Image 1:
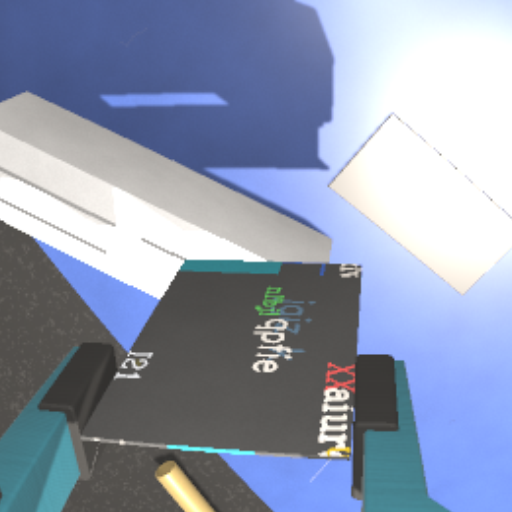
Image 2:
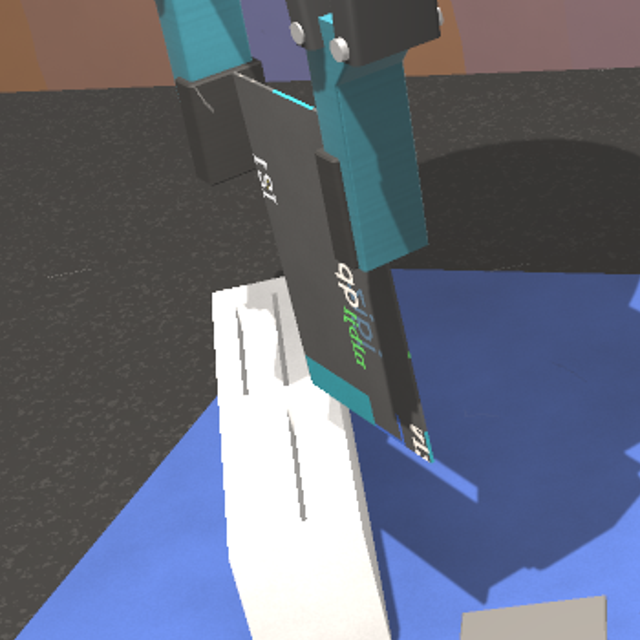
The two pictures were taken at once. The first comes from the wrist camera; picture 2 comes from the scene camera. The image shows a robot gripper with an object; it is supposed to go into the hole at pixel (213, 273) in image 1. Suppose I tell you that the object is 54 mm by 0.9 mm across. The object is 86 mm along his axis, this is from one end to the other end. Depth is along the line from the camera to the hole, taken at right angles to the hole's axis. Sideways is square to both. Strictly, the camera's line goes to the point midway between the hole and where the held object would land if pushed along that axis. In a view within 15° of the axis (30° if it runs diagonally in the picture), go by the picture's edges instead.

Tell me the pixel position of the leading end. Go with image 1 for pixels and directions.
x=272, y=262

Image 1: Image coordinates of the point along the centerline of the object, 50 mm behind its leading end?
x=241, y=351

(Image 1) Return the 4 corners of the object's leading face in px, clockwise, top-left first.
x=190, y=258, x=357, y=264, x=357, y=266, x=190, y=261

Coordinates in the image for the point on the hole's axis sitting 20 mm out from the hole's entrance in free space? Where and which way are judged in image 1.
x=198, y=301

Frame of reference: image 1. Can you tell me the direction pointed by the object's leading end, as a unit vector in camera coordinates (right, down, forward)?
[0.05, -0.46, 0.89]

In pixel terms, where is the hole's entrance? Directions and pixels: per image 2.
x=296, y=459

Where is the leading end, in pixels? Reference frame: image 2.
x=370, y=421

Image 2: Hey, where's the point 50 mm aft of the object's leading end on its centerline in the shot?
x=327, y=241

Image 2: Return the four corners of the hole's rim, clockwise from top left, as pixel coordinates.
x=286, y=406, x=291, y=404, x=306, y=518, x=300, y=519

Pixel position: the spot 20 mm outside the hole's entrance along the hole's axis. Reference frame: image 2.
x=278, y=392

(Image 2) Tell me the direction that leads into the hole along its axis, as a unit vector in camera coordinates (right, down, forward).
[0.13, 0.88, 0.46]

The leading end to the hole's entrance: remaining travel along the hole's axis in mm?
14.8 mm

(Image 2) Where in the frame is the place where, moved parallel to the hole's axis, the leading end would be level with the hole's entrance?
x=382, y=471

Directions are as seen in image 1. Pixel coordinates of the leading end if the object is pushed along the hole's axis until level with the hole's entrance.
x=279, y=243

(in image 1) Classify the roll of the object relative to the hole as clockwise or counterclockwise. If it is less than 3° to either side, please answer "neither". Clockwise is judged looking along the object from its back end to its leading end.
Counterclockwise

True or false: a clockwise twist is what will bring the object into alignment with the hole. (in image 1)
True

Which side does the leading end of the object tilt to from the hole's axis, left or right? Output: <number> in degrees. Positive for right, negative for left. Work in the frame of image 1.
0

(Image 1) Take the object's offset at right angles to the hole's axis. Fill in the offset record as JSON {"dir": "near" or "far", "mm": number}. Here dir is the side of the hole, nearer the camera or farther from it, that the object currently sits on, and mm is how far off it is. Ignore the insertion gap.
{"dir": "near", "mm": 19.9}
